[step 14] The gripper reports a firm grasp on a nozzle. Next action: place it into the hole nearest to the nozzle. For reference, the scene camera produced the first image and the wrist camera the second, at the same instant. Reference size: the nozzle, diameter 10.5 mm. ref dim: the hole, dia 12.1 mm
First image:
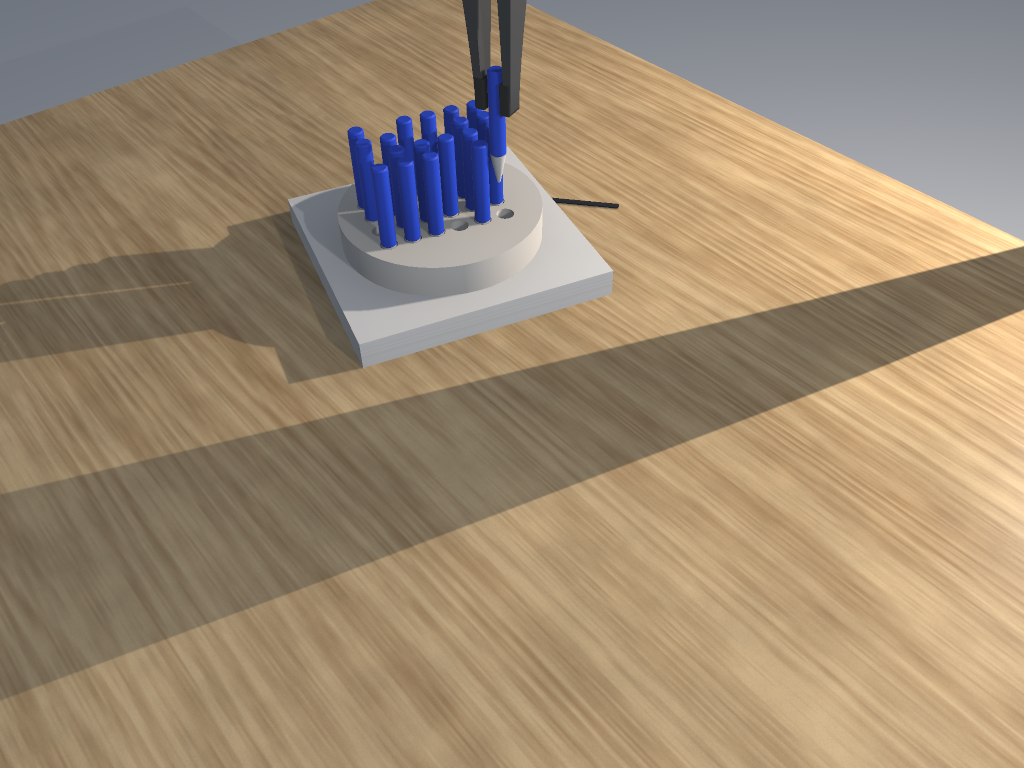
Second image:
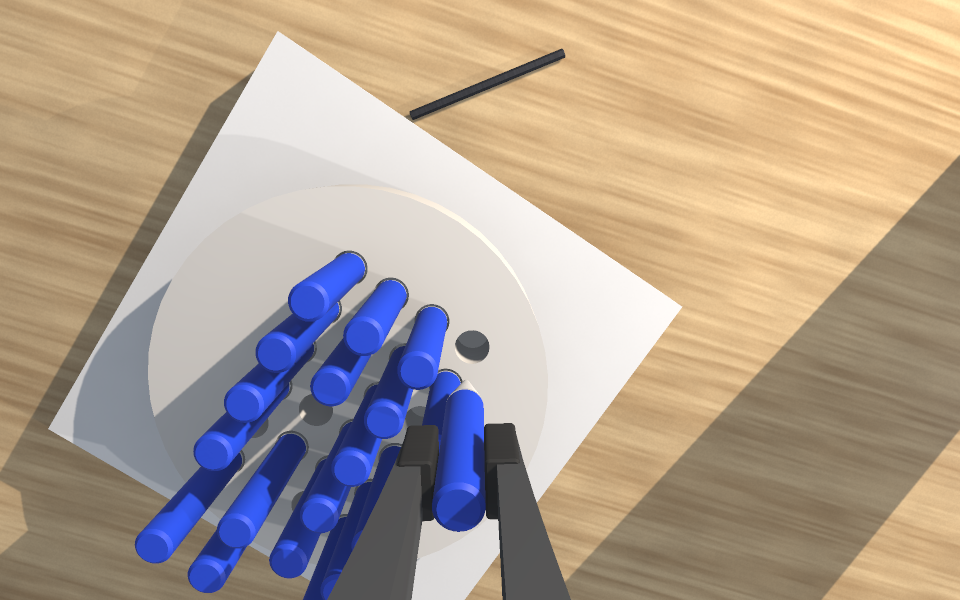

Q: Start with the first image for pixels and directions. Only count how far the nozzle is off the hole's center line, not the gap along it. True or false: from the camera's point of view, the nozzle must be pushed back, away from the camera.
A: True
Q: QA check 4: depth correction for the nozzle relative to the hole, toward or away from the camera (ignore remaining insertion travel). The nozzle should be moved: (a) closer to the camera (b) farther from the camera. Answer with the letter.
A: b
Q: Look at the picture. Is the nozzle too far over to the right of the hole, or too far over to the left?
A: left
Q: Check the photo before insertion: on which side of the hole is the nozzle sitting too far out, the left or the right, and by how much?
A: The left, 4 mm
